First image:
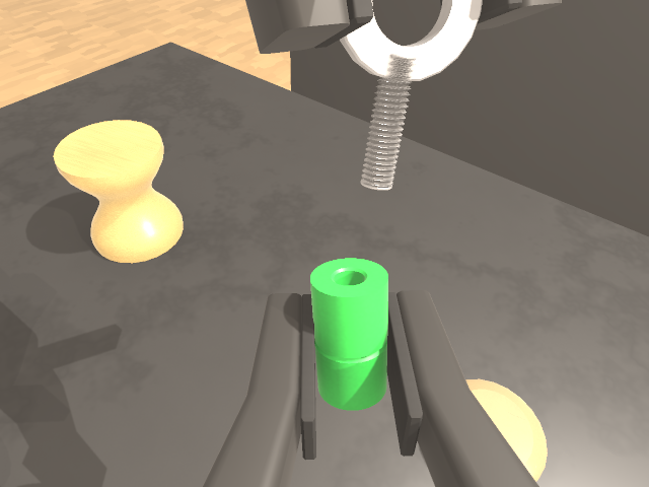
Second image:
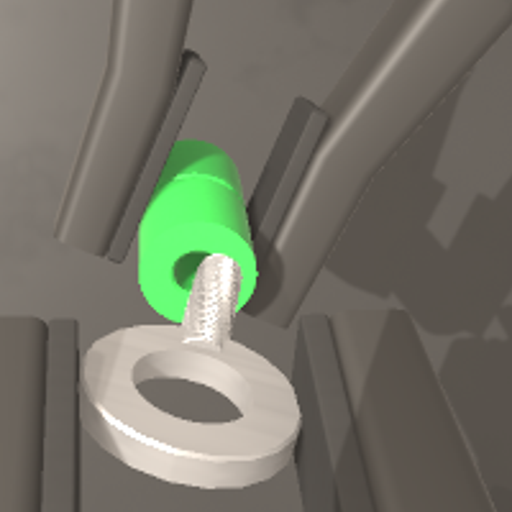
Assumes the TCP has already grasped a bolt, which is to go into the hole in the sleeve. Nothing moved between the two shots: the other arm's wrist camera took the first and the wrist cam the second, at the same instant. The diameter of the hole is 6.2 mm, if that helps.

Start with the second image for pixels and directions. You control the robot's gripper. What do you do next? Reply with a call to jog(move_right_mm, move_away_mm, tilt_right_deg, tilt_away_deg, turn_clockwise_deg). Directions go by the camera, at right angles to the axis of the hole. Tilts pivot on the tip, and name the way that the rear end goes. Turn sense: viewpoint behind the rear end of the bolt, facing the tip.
jog(-2.6, 12.1, 9, 4, 0)
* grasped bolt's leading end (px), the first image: (376, 185)
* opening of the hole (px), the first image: (349, 276)
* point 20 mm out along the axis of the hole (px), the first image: (346, 177)
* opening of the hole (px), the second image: (197, 274)
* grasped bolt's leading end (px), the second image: (220, 273)
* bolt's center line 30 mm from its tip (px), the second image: (180, 432)
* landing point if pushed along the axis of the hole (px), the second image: (209, 187)
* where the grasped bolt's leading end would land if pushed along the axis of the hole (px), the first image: (376, 309)
